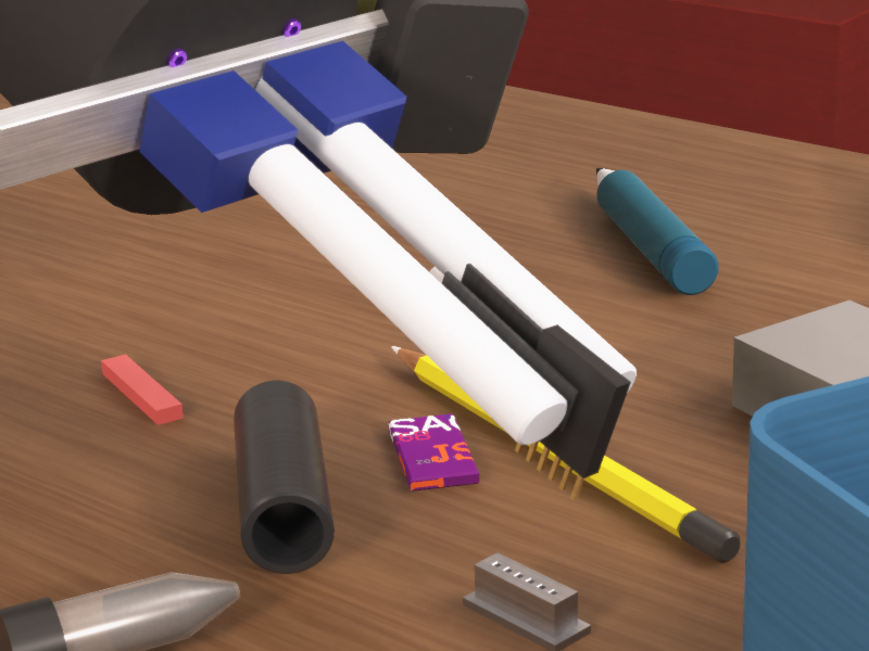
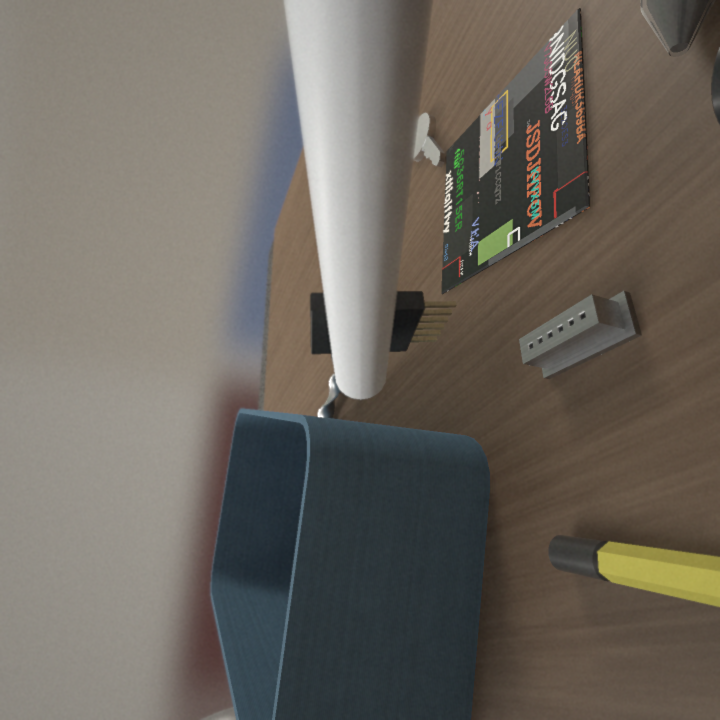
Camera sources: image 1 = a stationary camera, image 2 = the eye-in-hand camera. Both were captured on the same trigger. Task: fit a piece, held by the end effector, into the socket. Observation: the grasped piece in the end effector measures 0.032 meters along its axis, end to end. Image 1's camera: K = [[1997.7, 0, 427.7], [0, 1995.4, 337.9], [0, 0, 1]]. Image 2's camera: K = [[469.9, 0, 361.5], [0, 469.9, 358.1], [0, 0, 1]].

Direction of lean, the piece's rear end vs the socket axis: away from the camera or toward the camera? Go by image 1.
Toward
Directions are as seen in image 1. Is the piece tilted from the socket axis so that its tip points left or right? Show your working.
Tip at (545, 474)
30 mm back along its center line: (583, 362)
If it were straight, that would be at (543, 347)
The difference has a component of 39.5 px right
At about 4.82 px/mm, that's 39.5 / 4.82 = 8.2 mm
Its rear end leans asin(8.2 / 30) = 16° that way, so its tip points left
=> Left
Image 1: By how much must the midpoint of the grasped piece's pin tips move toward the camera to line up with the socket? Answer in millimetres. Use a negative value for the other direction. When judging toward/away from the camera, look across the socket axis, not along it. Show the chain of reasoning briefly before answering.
Image 1: tip at (545, 474), socket at (525, 578)
Image 2: tip at (445, 322), socket at (554, 331)
Let g be the gap along the axis, d the offset away from image 1's camera, and s the offset to the right in image 1
s ≈ 4.7 mm
In image 1 it looks 22.1 mm out along the axis: 0.86 g + 0.51 d = 22.1
In image 2 it looks 24.1 mm out along the axis: 0.74 g - 0.66 d + 0.11 s = 24.1
Solving: g = 28.2 mm, d = -4.2 mm
=> -4.2
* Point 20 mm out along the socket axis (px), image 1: (523, 498)
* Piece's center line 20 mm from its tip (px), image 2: (362, 324)
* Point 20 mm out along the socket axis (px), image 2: (489, 316)
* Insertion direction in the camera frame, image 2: [0.92, 0.16, 0.36]
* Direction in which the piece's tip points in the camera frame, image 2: [0.99, -0.03, 0.12]
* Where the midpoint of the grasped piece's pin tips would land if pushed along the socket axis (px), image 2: (537, 343)
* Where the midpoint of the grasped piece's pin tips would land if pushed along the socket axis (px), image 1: (546, 587)
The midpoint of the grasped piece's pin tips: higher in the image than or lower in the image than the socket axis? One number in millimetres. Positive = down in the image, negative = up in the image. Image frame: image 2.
+3.9
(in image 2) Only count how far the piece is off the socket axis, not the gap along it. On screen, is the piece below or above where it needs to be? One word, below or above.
below
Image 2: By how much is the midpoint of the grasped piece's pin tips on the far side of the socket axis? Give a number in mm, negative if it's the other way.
+4.9
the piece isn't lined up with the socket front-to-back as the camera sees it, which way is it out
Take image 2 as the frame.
back, away from the camera
